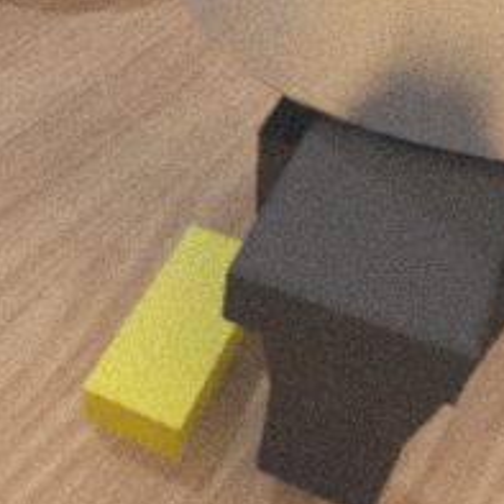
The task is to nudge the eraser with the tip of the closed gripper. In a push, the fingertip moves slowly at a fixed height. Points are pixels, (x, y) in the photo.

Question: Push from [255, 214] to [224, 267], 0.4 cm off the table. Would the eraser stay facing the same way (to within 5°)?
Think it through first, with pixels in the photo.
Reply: In the photo, it goes mostly down.
The center of mass is at [184, 331].
The push's line passes through the center of mass.
Pushing down, through the center of mass, slides it with almost no turn.
Answer: Yes.
